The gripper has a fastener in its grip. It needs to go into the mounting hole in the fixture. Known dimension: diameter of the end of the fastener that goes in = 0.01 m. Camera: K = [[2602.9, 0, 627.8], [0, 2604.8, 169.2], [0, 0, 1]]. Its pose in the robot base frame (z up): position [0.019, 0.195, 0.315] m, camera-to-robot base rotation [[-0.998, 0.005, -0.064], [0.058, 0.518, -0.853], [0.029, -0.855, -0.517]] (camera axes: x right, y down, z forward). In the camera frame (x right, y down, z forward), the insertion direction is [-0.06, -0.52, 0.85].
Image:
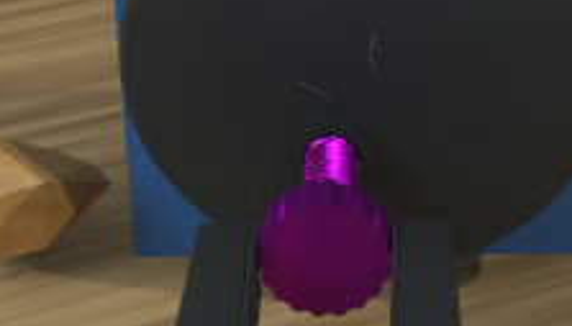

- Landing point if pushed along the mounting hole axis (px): [331, 158]
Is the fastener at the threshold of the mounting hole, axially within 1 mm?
Yes
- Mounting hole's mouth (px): [331, 158]
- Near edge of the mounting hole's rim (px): [333, 133]
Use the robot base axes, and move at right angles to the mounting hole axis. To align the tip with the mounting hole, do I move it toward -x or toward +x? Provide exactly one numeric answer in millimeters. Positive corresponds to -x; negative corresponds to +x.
0
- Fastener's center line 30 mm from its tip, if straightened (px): [324, 245]
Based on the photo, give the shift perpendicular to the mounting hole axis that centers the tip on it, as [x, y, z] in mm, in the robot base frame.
[0.0, 0.0, 0.0]
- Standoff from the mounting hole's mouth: 0 mm
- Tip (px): [331, 158]
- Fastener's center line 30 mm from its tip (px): [325, 244]
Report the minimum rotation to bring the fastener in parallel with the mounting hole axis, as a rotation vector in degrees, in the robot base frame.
[0, 0, 0]
